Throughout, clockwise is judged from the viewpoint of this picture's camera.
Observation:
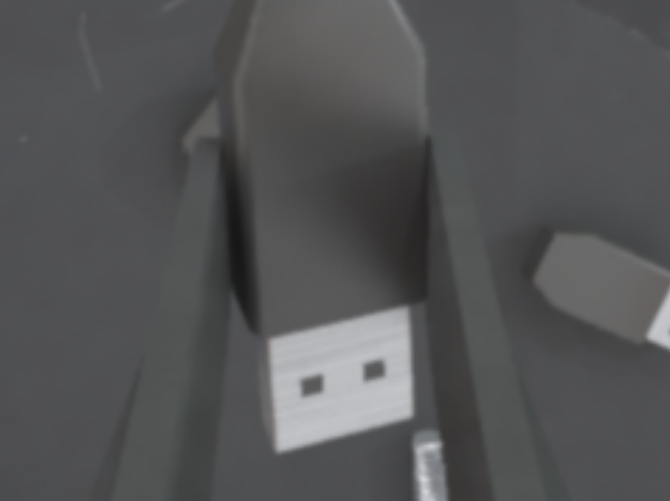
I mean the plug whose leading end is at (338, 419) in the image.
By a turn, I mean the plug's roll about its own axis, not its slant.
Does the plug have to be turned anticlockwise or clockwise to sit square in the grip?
clockwise

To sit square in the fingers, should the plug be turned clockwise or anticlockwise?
clockwise
